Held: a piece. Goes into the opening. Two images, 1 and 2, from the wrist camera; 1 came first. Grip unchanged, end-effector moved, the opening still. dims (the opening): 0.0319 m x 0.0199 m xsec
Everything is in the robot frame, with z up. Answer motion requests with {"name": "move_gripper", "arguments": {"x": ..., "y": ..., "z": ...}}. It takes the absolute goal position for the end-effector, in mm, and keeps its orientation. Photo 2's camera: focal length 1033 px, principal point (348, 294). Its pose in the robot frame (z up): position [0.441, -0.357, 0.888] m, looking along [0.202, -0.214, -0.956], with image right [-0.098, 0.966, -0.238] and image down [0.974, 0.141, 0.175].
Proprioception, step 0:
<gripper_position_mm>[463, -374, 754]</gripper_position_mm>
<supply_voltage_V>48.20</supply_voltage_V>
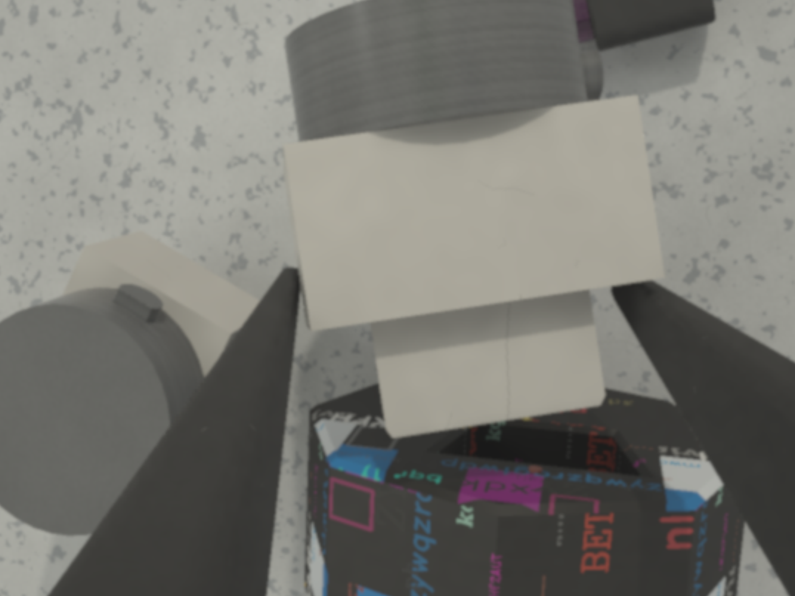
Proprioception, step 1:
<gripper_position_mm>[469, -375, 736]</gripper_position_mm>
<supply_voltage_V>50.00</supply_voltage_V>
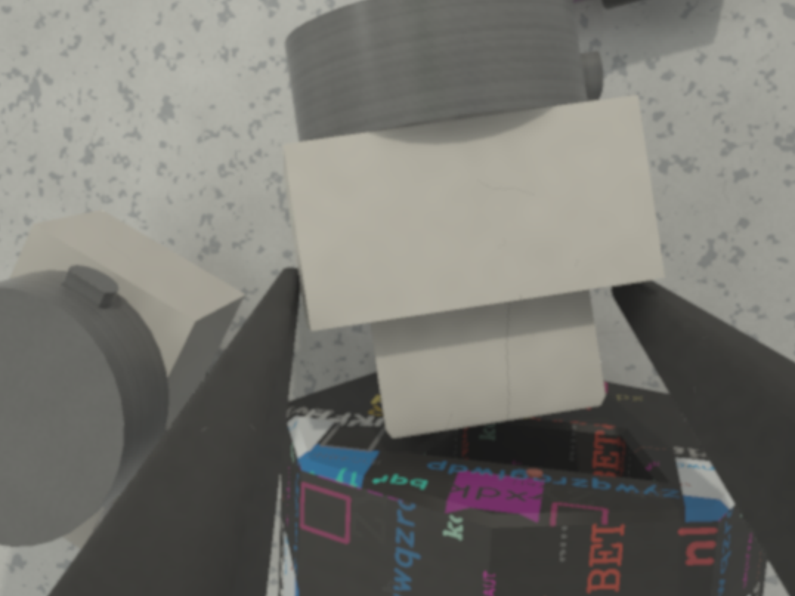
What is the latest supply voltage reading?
50.00 V
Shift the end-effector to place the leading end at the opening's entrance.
{"name": "move_gripper", "arguments": {"x": 472, "y": -367, "z": 735}}
